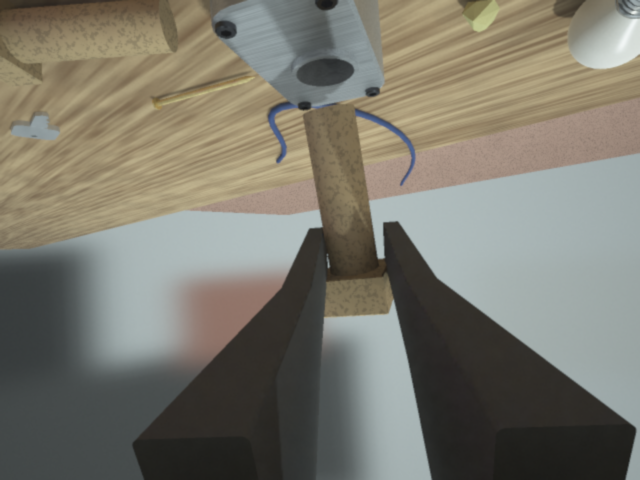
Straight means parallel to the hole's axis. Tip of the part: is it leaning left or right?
Left.

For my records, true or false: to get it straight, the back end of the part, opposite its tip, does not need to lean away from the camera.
True
